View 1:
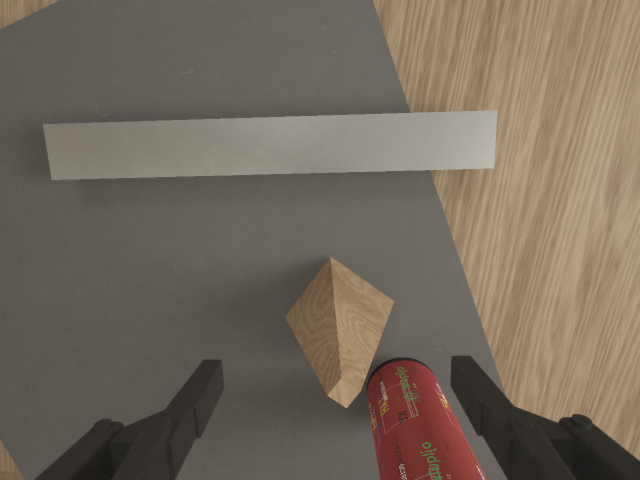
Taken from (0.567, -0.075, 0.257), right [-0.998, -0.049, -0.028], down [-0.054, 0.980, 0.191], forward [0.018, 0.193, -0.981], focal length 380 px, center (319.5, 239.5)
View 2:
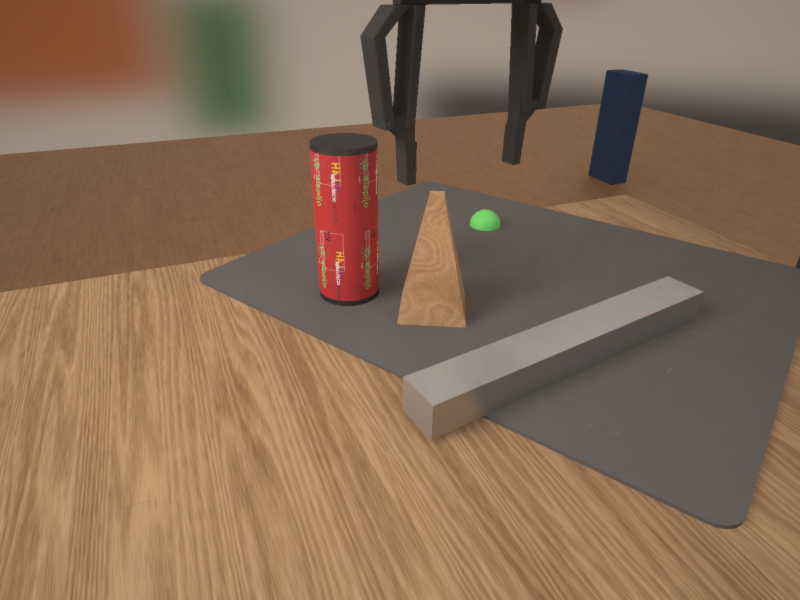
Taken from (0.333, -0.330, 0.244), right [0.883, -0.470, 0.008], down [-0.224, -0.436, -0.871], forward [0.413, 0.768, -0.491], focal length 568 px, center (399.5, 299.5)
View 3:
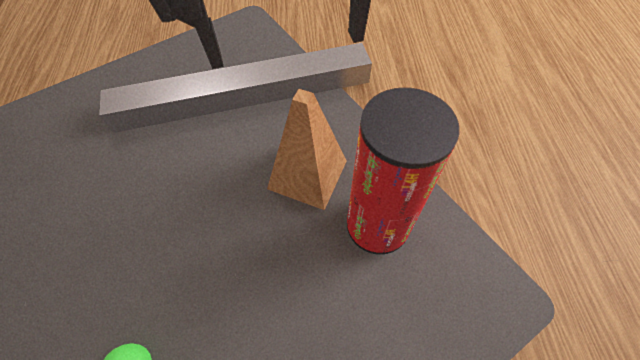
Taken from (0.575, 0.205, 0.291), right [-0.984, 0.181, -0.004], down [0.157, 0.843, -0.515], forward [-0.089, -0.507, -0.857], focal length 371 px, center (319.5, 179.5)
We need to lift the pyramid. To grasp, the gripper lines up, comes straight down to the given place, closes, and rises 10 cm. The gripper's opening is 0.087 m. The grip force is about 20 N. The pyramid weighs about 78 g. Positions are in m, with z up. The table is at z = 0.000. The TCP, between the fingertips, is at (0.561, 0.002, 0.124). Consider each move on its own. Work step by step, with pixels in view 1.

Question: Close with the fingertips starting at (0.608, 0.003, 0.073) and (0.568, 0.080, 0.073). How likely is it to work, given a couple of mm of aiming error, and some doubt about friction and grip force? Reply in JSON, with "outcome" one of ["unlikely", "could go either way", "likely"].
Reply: Open fingertips: (243, 314) and (313, 450)
Their height above the table: 0.073 m
Way in: clear.
Between the pads: nothing. They close 0.015 m to the side of it.
Answer: {"outcome": "unlikely"}

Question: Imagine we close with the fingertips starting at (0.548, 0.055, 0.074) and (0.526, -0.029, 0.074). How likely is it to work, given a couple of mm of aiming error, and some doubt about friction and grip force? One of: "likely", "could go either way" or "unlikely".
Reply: Open fingertips: (351, 412) and (408, 264)
Their height above the table: 0.074 m
Way in: clear.
The fingers overlap it by 0.021 m from their tips.
They only catch its edge, so the first finger pushes it aside.
Answer: unlikely
